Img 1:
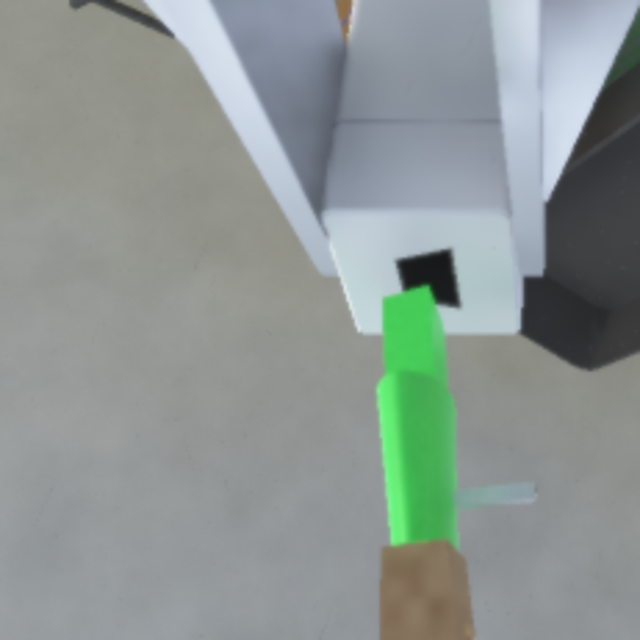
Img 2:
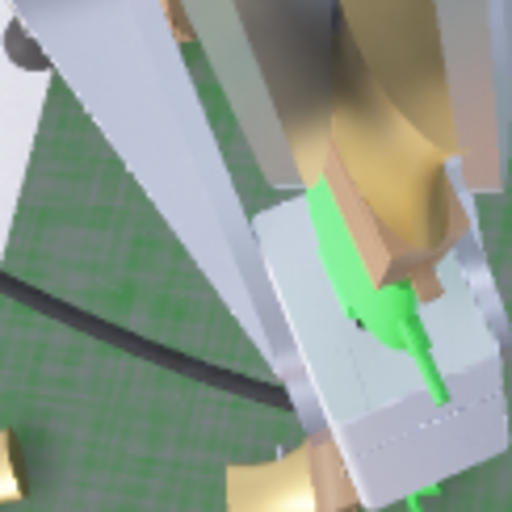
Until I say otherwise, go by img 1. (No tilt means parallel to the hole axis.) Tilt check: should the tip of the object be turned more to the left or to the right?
right

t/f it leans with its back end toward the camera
false

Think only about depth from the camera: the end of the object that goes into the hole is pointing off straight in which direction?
Toward the camera

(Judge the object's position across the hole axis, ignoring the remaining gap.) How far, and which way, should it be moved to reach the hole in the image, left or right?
1 mm right
